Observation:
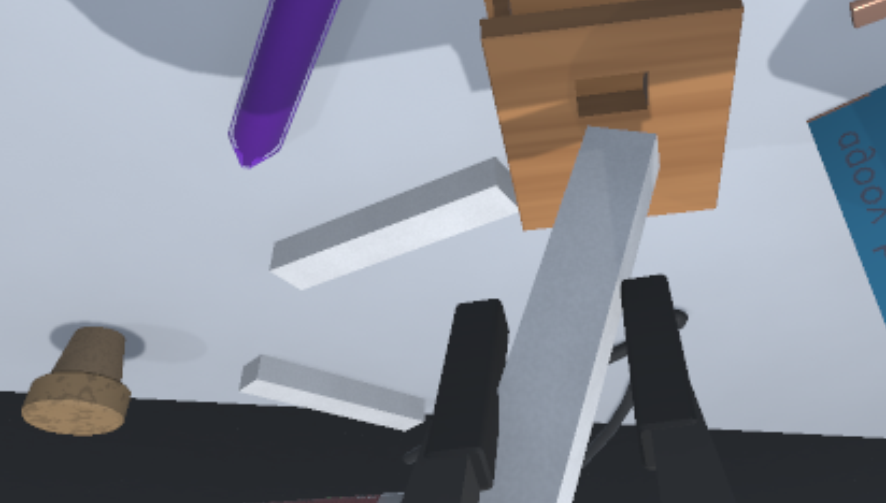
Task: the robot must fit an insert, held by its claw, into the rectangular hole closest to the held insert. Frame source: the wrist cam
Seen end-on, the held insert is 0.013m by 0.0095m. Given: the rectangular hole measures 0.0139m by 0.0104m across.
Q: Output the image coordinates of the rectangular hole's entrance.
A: [612, 95]

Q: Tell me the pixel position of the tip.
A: [624, 146]

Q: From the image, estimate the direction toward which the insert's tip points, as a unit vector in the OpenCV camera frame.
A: [0.28, -0.79, 0.55]

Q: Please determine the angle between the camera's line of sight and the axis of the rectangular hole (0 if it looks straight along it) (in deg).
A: 46

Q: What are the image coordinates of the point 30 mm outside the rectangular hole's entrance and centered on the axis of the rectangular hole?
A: [634, 222]

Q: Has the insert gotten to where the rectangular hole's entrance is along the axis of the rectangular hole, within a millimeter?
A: No

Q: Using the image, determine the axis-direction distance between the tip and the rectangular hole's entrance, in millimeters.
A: 10.7

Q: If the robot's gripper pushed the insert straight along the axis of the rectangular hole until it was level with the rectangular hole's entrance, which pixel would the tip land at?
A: [616, 105]

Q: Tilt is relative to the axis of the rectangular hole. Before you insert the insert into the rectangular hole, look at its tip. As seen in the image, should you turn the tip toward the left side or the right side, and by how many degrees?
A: The left side, 21 degrees

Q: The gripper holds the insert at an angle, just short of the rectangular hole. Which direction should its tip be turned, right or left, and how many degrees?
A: Left, 21 degrees

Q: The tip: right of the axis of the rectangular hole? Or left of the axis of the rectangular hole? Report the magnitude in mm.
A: 0.5 mm right

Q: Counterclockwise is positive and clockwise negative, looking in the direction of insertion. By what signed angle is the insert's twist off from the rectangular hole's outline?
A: +4°

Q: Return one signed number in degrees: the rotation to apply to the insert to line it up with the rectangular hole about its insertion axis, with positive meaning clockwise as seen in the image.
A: 4

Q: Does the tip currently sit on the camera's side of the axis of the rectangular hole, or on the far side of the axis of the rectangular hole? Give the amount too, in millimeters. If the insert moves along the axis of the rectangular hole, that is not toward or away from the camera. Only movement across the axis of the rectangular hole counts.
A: 3.1 mm to the far side

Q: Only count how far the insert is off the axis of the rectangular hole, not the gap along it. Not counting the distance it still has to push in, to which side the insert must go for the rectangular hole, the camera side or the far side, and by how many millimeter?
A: To the camera side, 3.1 mm.
